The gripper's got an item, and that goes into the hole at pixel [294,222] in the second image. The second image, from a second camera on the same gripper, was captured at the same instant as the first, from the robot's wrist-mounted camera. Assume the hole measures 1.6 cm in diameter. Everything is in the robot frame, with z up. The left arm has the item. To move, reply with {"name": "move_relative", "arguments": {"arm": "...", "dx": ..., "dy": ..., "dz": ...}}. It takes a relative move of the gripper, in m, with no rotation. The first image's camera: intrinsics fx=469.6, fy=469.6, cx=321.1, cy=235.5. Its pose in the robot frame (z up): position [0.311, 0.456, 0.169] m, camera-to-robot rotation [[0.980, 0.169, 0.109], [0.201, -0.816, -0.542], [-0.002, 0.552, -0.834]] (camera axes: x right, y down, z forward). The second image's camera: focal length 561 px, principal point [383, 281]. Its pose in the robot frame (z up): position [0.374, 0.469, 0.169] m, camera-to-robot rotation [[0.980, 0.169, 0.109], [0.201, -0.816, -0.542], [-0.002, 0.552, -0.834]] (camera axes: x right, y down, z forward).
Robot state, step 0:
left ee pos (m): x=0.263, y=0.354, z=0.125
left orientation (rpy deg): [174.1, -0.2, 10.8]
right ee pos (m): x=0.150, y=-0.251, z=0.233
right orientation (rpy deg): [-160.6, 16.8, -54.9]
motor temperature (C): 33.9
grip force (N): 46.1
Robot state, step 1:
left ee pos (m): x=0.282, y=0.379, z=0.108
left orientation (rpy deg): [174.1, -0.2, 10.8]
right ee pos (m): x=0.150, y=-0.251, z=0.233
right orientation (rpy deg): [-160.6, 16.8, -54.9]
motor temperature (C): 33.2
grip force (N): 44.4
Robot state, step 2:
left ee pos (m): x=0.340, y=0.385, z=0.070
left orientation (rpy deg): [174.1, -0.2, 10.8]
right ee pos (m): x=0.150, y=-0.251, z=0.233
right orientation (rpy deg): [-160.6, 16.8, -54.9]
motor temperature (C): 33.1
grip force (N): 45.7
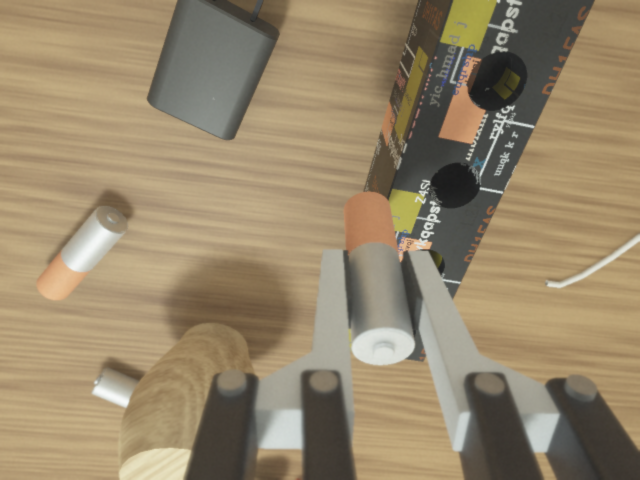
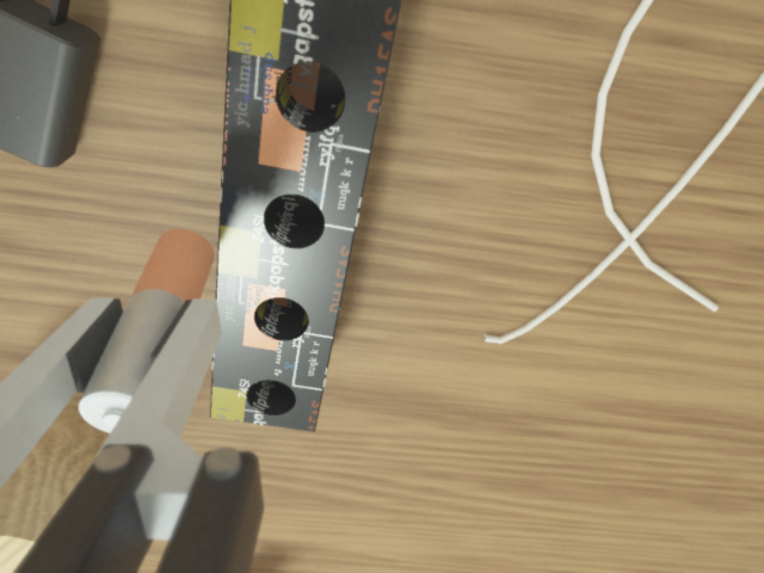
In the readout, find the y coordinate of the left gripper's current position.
0.385

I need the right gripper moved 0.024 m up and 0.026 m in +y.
{"name": "move_relative", "arguments": {"arm": "right", "dx": 0.000, "dy": 0.026, "dz": 0.024}}
